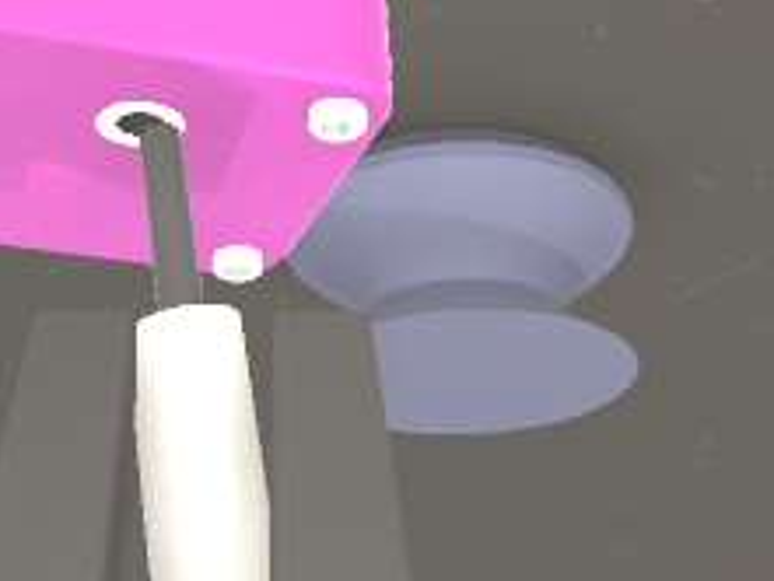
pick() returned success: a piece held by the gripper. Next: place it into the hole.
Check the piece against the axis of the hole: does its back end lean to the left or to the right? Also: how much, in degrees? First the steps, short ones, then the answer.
Leading end at (158,128)
30 mm back along its center line: (203,484)
If it were straight, that would be at (135,485)
The difference has a component of 68.2 px to the right
At about 12.57 px/mm, that's 68.2 / 12.57 = 5.4 mm
Its back end leans asin(5.4 / 30) = 10° that way, so its leading end points to the left
Answer: Right, 10°
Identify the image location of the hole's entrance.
(140,124)
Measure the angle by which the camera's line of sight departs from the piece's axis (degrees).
65°
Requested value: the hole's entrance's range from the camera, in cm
14.0 cm
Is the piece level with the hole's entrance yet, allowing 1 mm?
Yes
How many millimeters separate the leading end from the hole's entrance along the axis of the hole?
0.4 mm
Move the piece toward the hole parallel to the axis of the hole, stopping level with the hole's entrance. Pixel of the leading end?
(158,124)
